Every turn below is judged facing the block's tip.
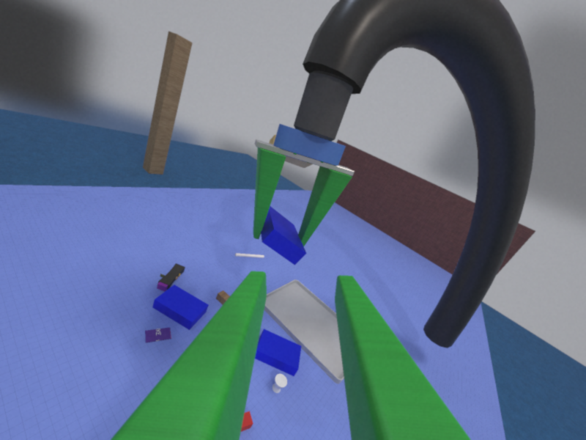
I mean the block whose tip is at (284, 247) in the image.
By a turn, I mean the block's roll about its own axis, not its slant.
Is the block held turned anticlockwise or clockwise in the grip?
Clockwise
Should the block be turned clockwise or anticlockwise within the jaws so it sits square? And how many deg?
Anticlockwise, 25 degrees
